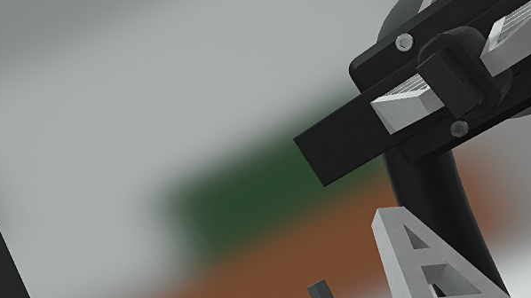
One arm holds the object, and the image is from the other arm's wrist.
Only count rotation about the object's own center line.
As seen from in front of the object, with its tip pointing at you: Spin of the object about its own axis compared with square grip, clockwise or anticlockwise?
Anticlockwise
